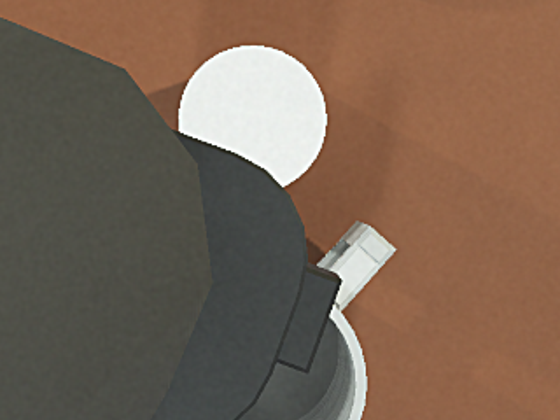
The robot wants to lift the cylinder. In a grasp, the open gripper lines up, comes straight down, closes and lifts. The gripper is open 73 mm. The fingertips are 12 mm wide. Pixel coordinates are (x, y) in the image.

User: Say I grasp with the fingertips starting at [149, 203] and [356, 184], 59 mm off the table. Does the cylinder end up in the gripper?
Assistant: No
